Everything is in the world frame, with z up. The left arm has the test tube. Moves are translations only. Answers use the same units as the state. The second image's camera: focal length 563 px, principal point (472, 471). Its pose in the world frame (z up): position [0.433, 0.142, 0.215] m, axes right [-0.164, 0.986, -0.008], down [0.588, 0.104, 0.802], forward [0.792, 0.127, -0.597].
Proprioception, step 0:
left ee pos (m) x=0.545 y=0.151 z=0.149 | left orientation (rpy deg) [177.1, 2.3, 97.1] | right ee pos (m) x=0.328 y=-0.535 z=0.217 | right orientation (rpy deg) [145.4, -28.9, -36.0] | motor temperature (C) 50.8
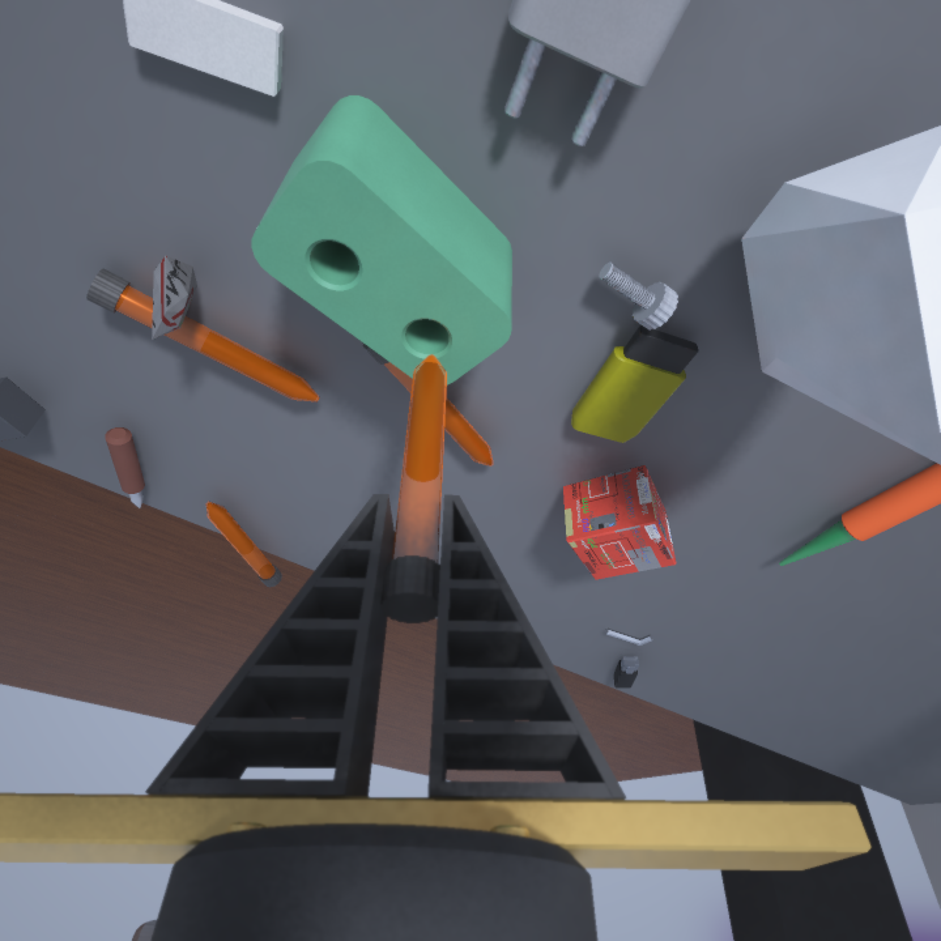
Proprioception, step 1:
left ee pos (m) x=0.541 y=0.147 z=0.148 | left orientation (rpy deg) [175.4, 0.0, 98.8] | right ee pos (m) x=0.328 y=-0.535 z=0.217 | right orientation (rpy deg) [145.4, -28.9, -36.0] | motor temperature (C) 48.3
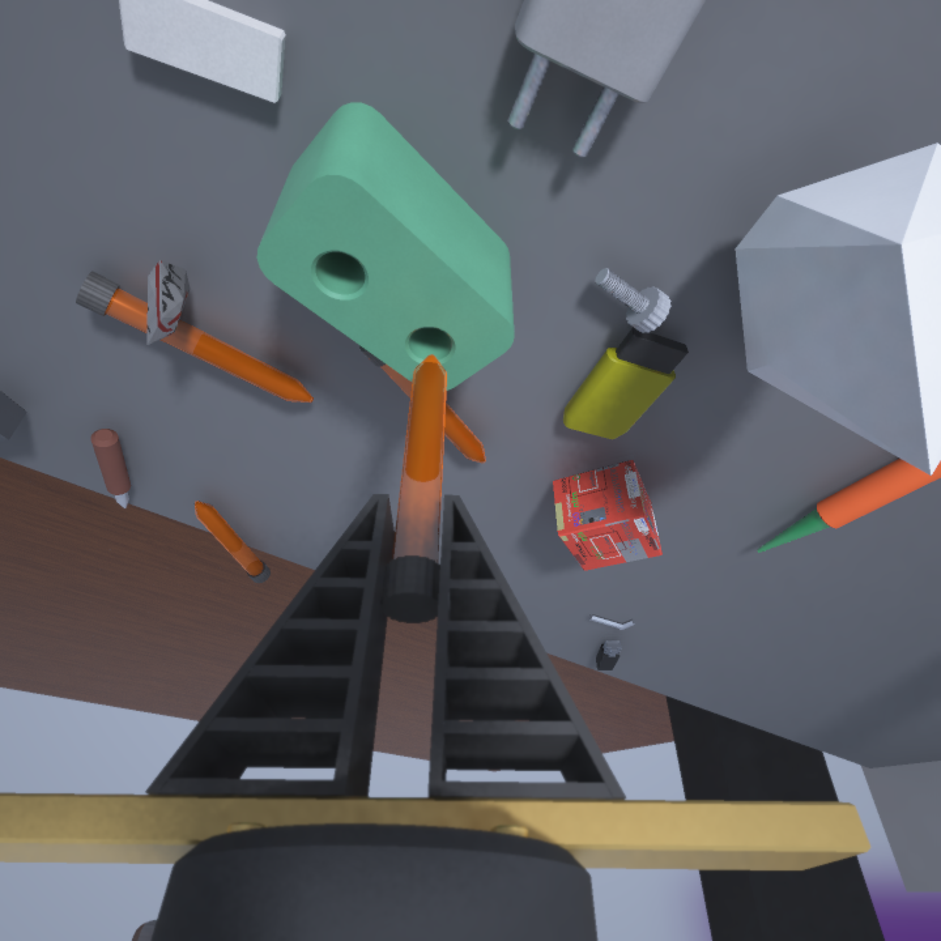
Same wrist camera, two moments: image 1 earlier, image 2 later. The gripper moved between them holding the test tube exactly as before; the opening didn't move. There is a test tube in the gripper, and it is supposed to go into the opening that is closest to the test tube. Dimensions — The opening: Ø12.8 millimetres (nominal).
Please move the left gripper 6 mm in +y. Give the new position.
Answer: x=0.541 y=0.153 z=0.148
